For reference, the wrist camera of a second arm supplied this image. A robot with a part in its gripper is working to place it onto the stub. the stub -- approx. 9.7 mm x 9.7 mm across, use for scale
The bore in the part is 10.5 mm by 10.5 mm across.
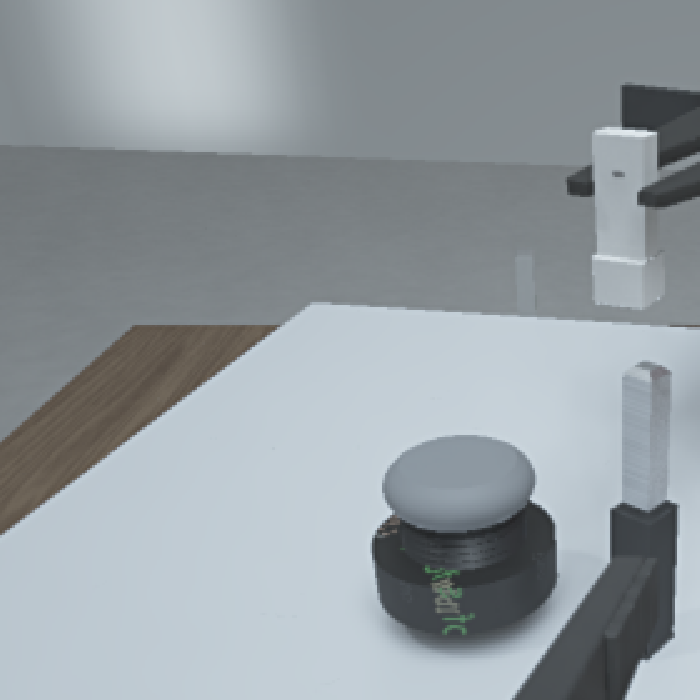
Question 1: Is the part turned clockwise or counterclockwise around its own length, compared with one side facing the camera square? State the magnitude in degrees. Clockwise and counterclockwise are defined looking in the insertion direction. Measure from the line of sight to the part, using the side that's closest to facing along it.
26.4° clockwise
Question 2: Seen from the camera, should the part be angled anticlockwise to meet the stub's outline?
No
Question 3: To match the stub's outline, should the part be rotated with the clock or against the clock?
with
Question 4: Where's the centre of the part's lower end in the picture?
(630, 298)
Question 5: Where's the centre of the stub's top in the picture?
(647, 366)
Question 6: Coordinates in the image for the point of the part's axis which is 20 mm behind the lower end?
(627, 223)
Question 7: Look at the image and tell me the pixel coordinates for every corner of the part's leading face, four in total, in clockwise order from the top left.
(593, 303), (617, 287), (665, 294), (643, 311)
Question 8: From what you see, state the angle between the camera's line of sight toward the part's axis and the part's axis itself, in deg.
71.4
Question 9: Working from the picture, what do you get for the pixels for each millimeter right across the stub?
3.6
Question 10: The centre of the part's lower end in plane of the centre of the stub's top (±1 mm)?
no
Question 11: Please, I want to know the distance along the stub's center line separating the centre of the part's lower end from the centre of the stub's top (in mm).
19.3
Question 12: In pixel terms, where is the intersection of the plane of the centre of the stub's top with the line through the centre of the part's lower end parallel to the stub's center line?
(629, 366)
